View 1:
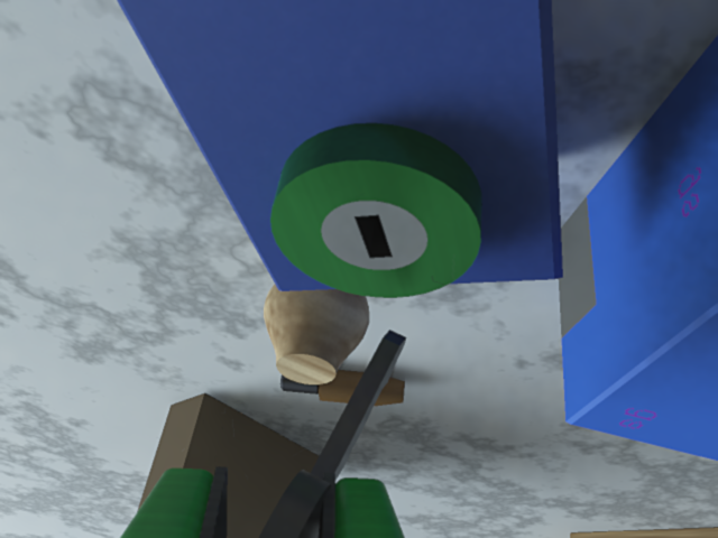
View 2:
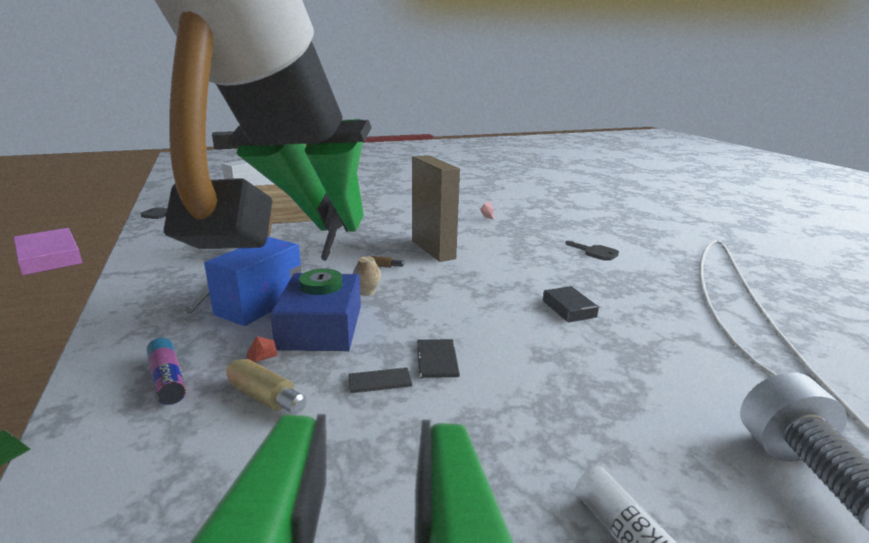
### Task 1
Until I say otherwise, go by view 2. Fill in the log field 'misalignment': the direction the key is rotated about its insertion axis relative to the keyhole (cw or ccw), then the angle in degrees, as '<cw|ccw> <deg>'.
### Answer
cw 19.1
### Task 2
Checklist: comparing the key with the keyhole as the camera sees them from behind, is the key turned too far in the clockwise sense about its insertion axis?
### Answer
Yes
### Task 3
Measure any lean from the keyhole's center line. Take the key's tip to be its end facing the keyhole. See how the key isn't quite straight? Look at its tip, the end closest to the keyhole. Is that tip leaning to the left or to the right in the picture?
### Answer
Left
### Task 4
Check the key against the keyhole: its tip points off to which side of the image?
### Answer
Left
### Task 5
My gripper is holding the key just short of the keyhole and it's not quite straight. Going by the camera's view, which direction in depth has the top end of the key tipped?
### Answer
Toward the camera
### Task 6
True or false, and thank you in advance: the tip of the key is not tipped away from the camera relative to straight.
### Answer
False
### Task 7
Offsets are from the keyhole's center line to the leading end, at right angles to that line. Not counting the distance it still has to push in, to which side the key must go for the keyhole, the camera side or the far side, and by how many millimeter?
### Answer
To the camera side, 15.7 mm.
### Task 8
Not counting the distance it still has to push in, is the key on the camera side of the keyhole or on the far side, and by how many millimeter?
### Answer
On the far side, 15.7 mm.
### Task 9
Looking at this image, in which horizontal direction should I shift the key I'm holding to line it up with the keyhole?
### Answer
To the left.
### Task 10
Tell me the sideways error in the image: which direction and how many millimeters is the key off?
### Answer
Right, 3.1 mm
